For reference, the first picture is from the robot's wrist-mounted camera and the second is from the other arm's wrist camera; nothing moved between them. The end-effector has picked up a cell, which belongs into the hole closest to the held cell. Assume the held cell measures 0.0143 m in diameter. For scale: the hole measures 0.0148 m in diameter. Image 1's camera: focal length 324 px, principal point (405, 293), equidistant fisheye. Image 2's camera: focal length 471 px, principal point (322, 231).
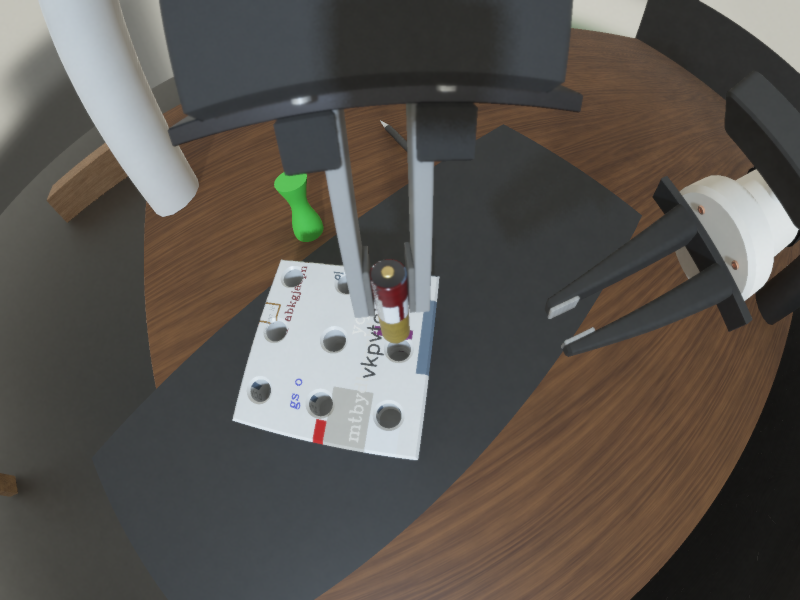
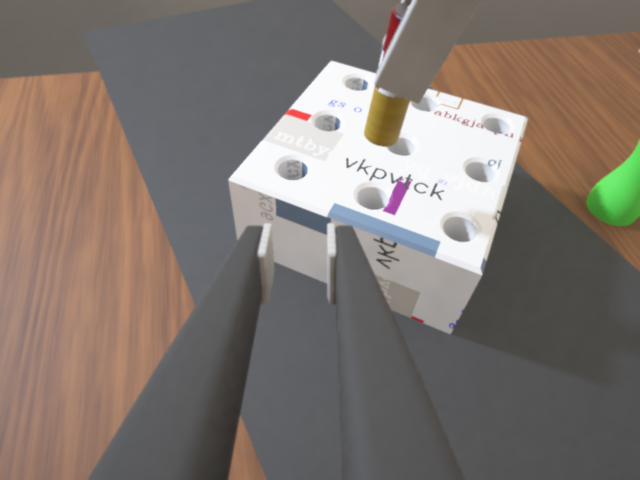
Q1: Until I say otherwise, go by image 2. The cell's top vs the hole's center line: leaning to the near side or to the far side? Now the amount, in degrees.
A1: 1° to the far side
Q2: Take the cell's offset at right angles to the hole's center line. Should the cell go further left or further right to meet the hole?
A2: right
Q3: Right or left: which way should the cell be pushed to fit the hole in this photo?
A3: It should be pushed to the right.
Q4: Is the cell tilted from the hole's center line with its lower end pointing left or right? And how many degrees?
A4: 4° left
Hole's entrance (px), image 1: (398, 348)
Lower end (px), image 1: (395, 330)
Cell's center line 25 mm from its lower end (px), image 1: (392, 306)
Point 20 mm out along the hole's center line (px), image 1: (397, 337)
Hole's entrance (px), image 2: (373, 195)
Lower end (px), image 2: (380, 135)
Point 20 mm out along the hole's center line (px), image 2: (379, 162)
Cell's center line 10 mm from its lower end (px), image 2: (386, 115)
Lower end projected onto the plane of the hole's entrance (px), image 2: (370, 194)
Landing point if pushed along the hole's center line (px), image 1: (397, 350)
